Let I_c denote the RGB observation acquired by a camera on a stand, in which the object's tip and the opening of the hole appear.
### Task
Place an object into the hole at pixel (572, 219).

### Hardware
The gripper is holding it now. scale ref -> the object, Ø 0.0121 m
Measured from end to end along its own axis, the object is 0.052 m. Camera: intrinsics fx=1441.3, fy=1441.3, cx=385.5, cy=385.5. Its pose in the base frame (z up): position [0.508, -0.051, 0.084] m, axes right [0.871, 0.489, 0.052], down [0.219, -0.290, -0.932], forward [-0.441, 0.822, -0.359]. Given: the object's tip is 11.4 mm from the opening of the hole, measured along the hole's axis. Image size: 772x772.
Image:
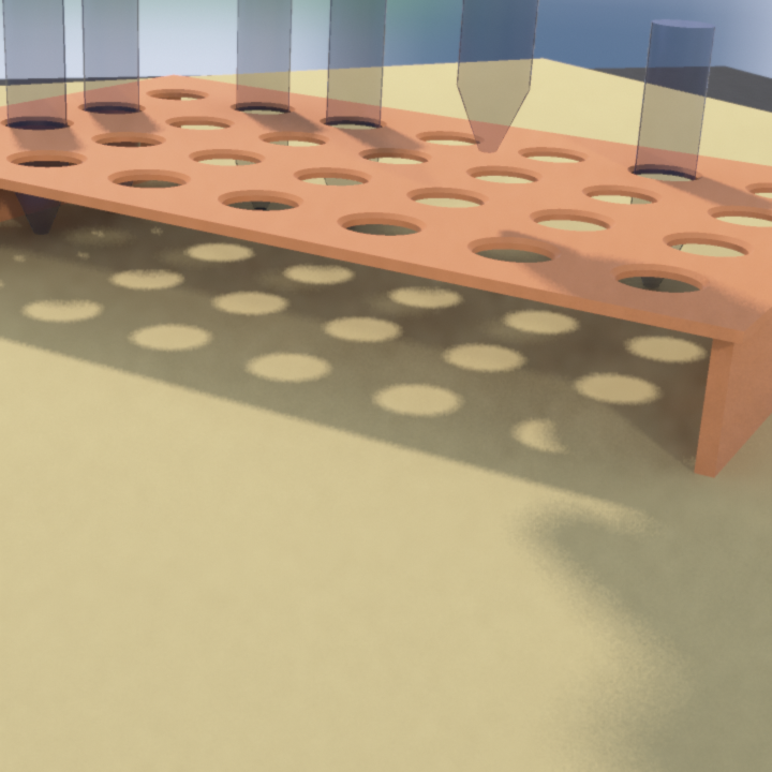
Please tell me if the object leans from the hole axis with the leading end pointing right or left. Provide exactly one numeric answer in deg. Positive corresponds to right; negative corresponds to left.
-1

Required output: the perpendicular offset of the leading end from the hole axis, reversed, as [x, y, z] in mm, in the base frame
[12.9, 8.7, 0.0]

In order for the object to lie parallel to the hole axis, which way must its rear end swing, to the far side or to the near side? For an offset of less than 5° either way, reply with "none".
Far side

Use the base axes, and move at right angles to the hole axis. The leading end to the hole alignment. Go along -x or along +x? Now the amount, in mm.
12.9 mm +x

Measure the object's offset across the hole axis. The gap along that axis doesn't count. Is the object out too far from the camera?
No

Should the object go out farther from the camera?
Yes

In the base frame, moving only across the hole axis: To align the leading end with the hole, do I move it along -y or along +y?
+y

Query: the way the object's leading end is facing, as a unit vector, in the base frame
[-0.05, 0.10, -0.99]
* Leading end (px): (487, 150)
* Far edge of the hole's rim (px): (572, 210)
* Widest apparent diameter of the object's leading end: 18 px
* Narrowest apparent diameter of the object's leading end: 6 px
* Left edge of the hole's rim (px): (533, 216)
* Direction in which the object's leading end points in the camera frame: [-0.05, 0.89, 0.46]
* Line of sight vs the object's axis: 72°
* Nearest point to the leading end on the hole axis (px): (579, 153)
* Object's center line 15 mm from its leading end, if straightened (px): (494, 59)
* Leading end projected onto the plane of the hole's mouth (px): (482, 216)
